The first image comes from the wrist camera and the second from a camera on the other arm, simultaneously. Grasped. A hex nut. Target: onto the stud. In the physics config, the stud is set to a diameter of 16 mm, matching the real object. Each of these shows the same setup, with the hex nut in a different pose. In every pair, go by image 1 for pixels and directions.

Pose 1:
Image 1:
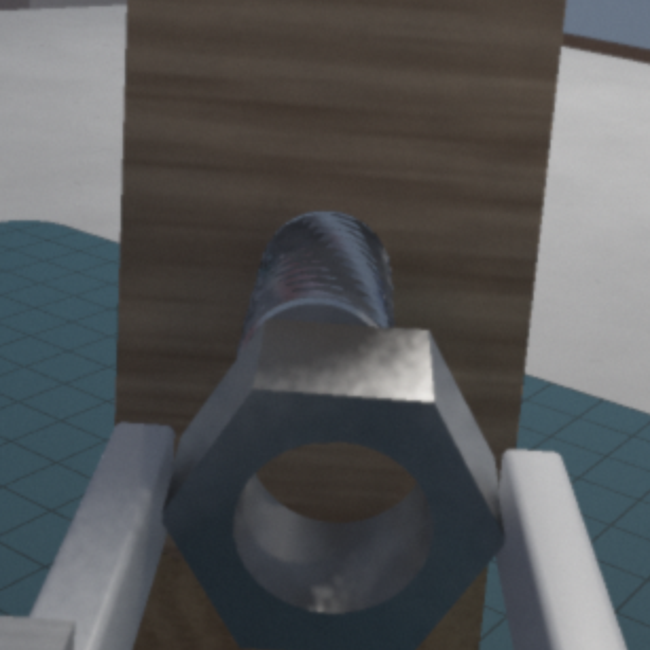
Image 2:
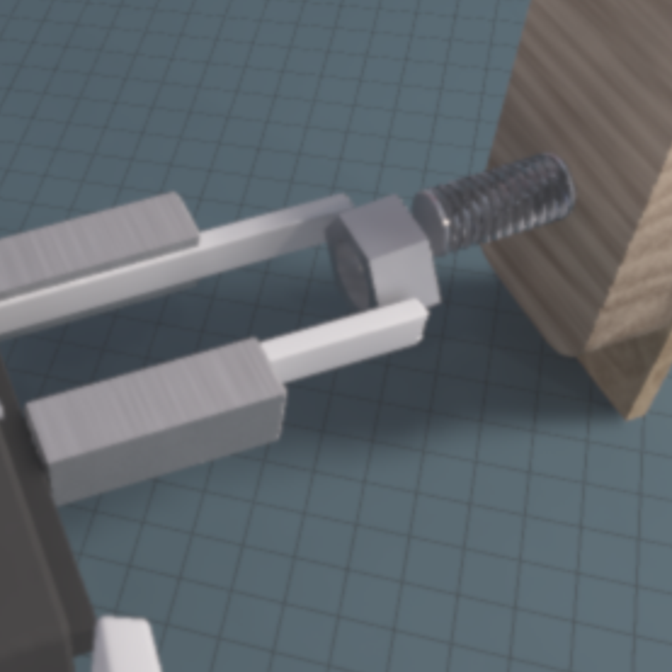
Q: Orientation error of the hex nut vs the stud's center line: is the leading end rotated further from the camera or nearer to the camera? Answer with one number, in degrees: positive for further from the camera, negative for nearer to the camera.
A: -5

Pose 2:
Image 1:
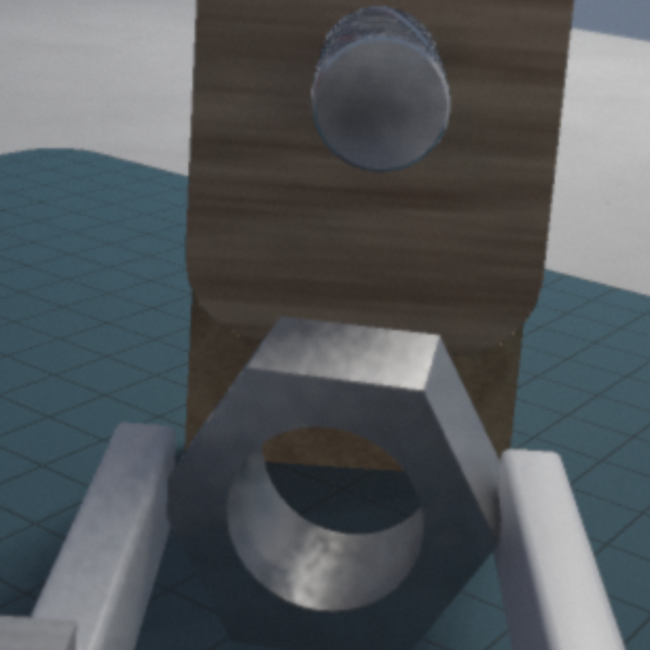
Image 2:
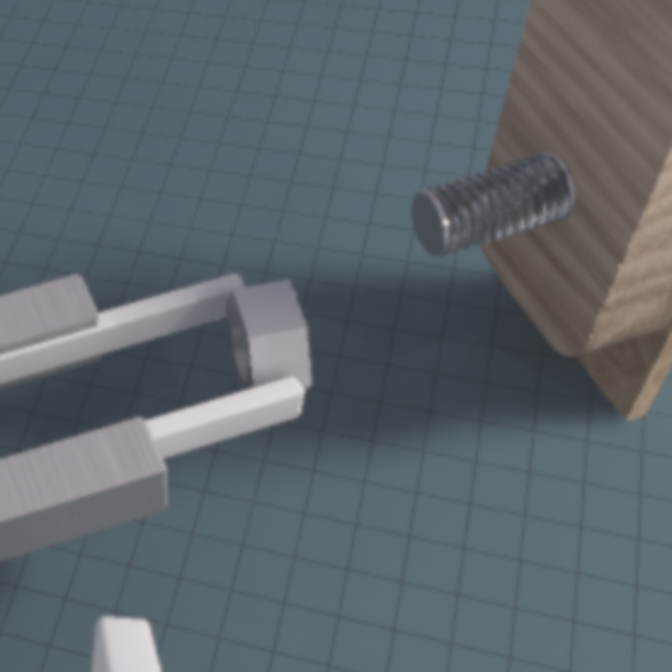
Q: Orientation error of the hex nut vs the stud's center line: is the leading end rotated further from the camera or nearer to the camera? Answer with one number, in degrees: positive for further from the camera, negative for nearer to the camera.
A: 1

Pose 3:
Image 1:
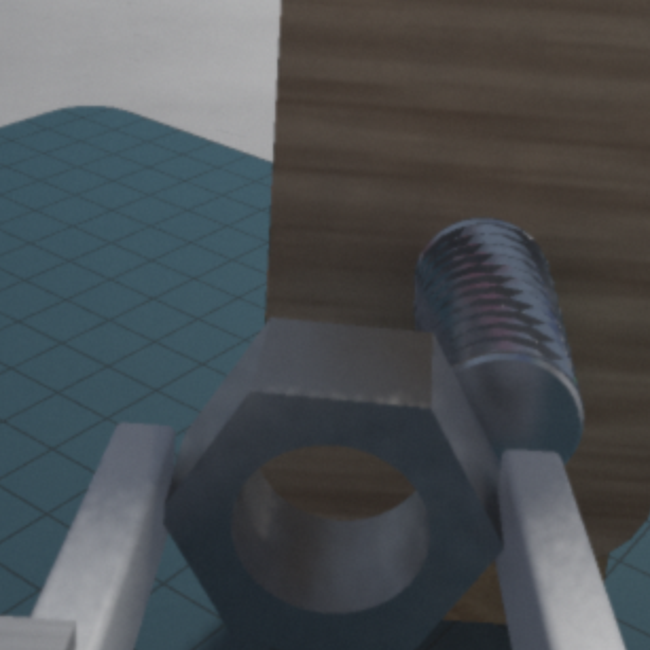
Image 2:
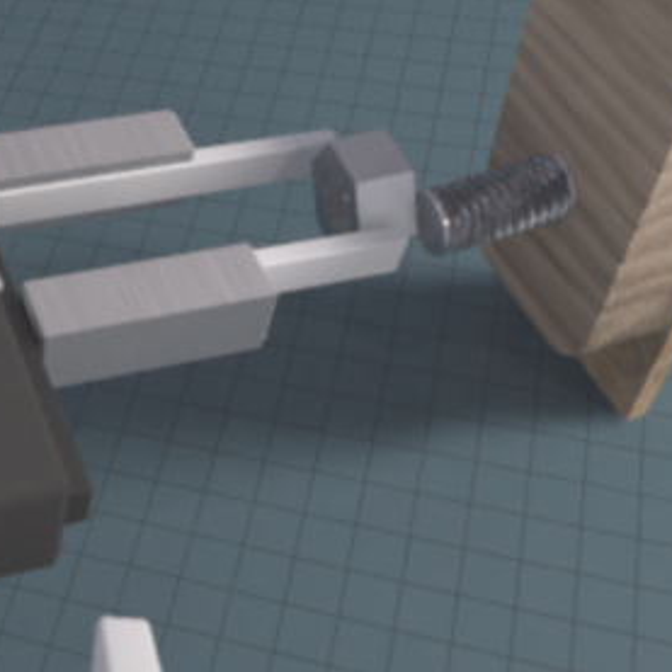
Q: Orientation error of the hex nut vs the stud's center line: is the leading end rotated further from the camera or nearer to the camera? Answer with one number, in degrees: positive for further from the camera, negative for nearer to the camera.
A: 2
